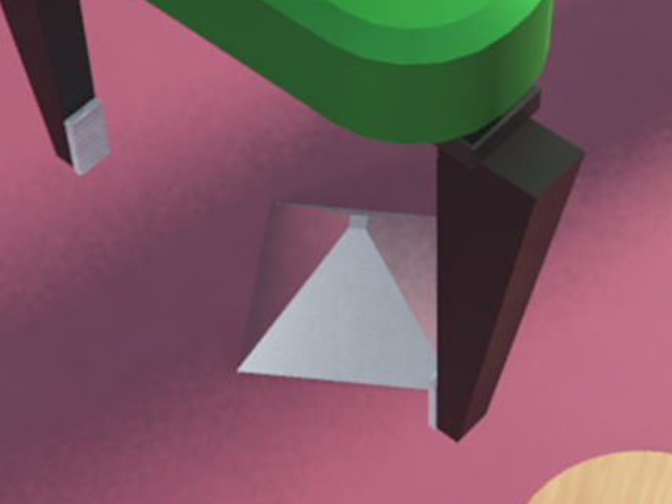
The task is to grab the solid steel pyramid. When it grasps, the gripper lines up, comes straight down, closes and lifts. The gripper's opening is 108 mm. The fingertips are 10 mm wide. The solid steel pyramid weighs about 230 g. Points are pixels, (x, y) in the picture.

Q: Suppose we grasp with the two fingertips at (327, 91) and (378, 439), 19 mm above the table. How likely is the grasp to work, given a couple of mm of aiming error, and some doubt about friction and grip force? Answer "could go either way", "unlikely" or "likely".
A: unlikely
